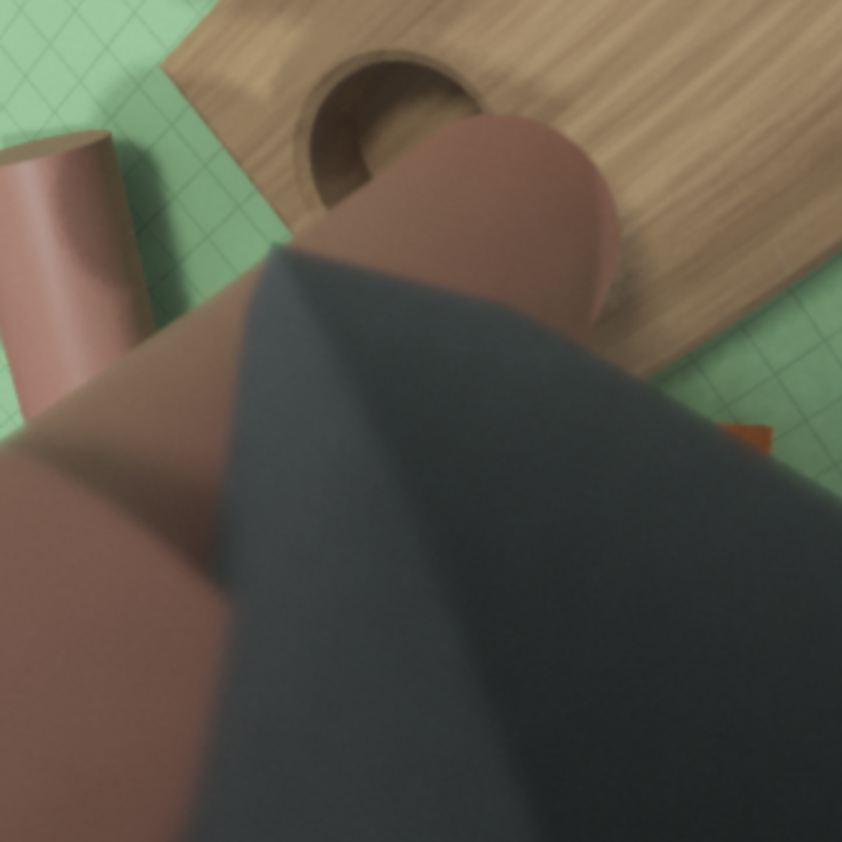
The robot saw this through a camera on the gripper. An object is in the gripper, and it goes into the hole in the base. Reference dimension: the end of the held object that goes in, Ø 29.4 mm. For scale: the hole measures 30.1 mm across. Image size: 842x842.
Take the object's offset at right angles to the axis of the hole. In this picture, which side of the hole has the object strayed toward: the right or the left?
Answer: It has strayed toward the right.
